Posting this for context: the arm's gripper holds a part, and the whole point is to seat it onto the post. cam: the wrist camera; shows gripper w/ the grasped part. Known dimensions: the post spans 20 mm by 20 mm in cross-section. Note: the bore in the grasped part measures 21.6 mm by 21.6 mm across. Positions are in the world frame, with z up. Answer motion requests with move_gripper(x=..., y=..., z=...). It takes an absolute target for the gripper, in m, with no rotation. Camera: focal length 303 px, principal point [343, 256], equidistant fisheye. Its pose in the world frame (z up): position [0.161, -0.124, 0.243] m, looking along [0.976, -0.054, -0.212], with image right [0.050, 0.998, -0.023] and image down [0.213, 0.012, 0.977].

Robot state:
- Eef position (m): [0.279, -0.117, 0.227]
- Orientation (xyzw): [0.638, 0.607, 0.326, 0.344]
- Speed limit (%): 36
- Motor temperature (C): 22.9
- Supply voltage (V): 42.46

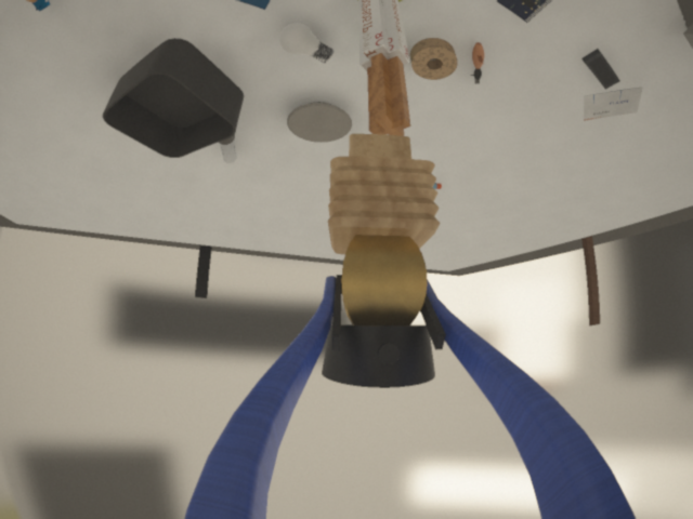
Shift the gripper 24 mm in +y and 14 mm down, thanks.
move_gripper(x=0.279, y=-0.093, z=0.213)
